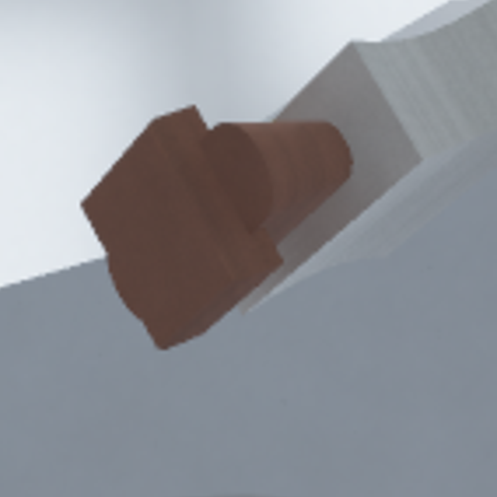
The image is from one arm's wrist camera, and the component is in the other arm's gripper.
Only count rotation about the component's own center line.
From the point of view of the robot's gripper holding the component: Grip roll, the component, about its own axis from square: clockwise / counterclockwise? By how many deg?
28° clockwise

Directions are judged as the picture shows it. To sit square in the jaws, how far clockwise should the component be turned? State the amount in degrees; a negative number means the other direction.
28
